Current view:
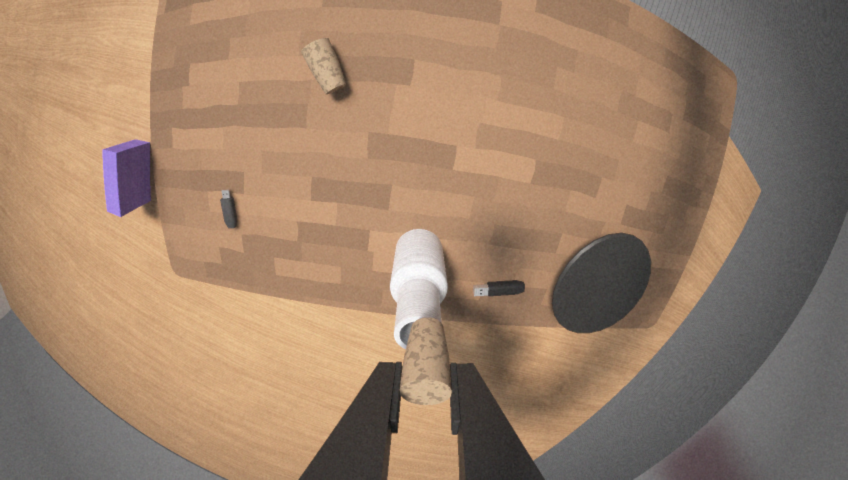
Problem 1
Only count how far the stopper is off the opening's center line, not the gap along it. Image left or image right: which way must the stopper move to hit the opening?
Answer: Image left
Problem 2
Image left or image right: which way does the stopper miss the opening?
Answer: Image right
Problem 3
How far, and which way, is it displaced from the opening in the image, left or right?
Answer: 4.6 mm right
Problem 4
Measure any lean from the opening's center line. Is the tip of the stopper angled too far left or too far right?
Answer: Too far right
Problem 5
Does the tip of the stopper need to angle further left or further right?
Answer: Further left
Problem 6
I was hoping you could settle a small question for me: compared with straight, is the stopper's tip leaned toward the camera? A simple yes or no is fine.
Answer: Yes
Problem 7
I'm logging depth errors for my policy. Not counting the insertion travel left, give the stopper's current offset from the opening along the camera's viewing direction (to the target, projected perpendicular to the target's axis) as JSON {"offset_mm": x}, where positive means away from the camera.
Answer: {"offset_mm": -14.4}
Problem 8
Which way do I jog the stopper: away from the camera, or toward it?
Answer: away
